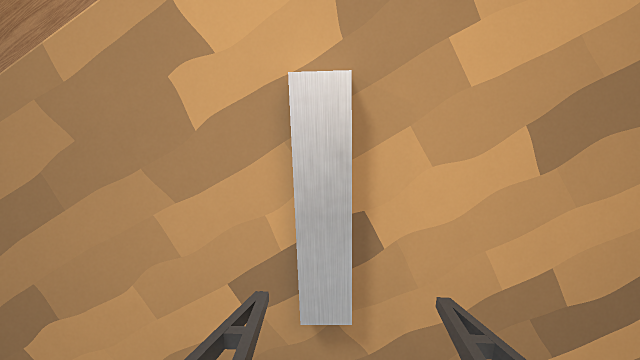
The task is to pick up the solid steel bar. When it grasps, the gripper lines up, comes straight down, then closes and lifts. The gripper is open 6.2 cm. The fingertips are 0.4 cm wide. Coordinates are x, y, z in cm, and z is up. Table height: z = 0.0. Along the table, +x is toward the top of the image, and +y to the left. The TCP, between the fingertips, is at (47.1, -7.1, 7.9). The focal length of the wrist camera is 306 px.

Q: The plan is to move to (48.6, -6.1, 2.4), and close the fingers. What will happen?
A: The fingers miss it, and close on air.
